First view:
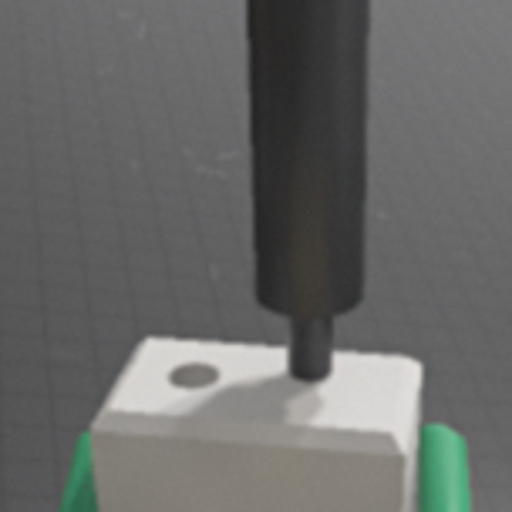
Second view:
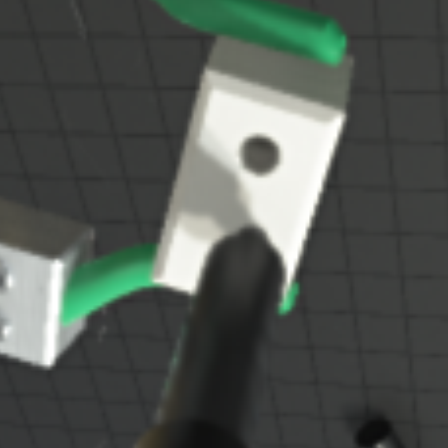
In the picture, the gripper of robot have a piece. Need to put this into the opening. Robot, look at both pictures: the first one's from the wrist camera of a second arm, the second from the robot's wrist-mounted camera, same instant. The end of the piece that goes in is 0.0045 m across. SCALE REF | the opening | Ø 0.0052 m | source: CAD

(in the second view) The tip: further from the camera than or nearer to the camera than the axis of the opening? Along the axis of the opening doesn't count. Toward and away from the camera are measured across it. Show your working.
The second view: tip at (252, 241), opening at (259, 155)
The first view: tip at (310, 371), opening at (193, 375)
Let g be the gap along the axis, d the offset away from the second view's camera, and s the offset to the right in the second view
s ≈ 1.9 mm
In the second view it looks 10.3 mm out along the axis: 0.41 g + 0.91 d - 0.01 s = 10.3
In the first view it looks -0.3 mm out along the axis: 0.87 g - 0.11 d + 0.48 s = -0.3
Solving: g = 0.0 mm, d = 11.3 mm
So: further
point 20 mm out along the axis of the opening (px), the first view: (181, 181)
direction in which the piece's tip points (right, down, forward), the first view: [-0.02, 0.84, 0.54]
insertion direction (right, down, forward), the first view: [-0.02, 0.84, 0.54]
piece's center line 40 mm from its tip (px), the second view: (208, 413)
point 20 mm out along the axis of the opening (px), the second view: (239, 228)
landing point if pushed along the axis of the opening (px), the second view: (252, 240)
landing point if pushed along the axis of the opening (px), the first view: (310, 373)
